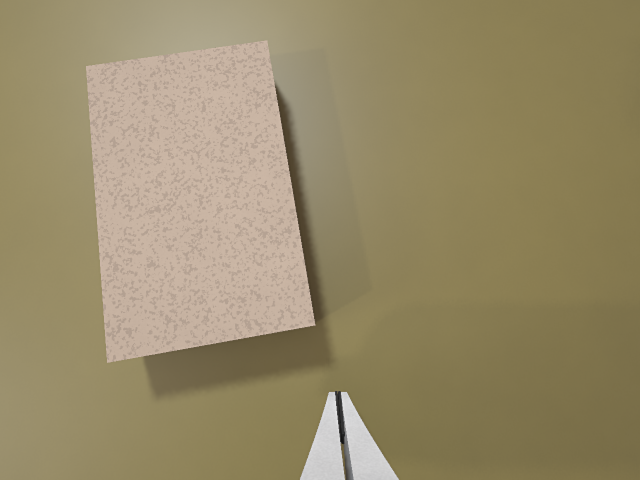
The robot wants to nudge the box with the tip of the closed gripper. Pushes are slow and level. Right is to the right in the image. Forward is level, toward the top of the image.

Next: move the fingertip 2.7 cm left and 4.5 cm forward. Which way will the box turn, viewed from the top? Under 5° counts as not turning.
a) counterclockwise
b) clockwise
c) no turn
c
